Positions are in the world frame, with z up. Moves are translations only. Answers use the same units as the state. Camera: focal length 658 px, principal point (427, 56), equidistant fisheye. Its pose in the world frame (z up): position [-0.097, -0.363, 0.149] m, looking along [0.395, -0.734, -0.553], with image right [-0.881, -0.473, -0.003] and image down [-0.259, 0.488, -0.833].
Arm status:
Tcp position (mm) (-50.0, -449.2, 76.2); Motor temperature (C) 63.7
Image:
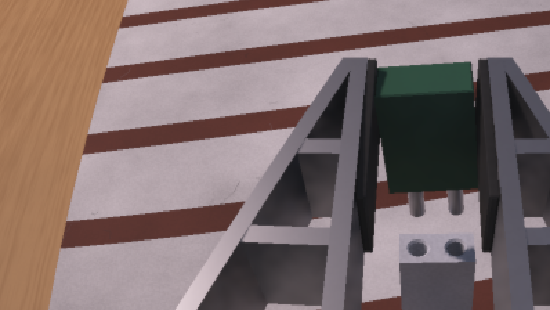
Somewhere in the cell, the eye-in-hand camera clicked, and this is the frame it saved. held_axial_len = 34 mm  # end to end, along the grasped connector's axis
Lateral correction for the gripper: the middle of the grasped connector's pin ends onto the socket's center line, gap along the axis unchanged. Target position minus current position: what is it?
(-1.2, 2.1, 0.0)
